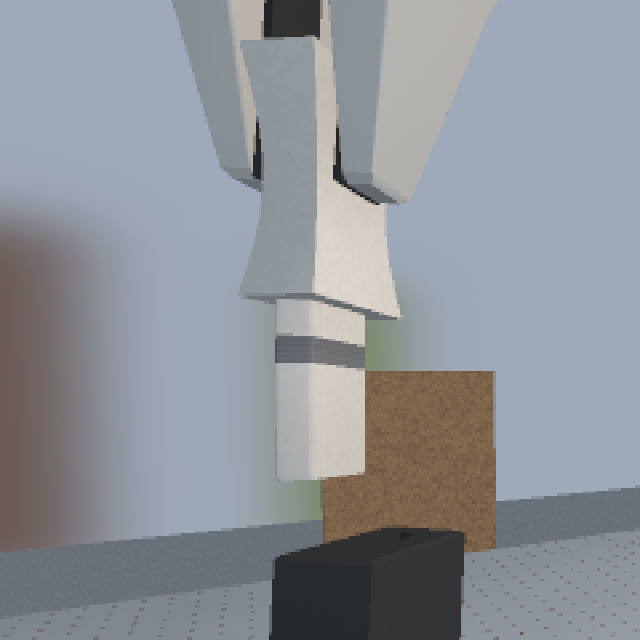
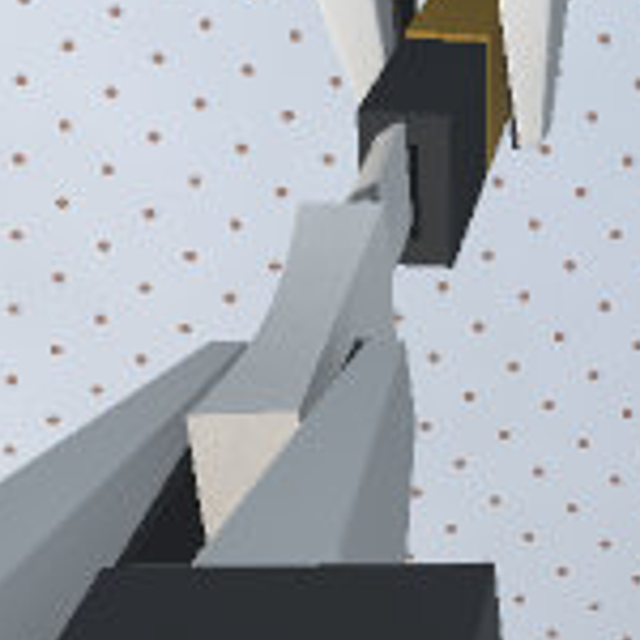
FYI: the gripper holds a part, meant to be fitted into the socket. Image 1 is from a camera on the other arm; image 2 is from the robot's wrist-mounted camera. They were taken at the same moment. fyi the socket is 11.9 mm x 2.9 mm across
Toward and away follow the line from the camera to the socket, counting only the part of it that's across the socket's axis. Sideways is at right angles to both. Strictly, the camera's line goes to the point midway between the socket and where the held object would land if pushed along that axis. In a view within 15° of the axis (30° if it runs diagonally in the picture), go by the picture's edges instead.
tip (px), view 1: (328, 476)
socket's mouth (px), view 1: (380, 541)
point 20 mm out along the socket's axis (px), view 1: (389, 352)
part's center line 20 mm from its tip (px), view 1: (328, 268)
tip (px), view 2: (394, 172)
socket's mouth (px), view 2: (405, 193)
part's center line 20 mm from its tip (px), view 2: (336, 313)
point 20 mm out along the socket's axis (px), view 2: (342, 324)
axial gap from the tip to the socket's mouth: 7.4 mm
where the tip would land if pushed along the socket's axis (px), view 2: (415, 131)
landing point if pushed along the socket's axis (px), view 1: (324, 554)
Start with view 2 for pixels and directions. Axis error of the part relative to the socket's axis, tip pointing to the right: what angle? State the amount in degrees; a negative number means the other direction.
-3
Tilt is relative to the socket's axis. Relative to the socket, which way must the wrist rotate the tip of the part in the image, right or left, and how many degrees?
Right, 3 degrees
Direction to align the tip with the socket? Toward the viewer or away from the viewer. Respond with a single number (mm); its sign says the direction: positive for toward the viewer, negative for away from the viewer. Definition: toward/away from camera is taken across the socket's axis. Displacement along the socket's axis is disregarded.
-7.3
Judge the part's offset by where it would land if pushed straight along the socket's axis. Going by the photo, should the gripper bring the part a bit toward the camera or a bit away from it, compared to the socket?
A bit away from the camera, 7.3 mm.
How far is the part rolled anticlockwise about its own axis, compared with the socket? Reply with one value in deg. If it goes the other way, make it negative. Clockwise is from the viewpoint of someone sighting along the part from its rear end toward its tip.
3
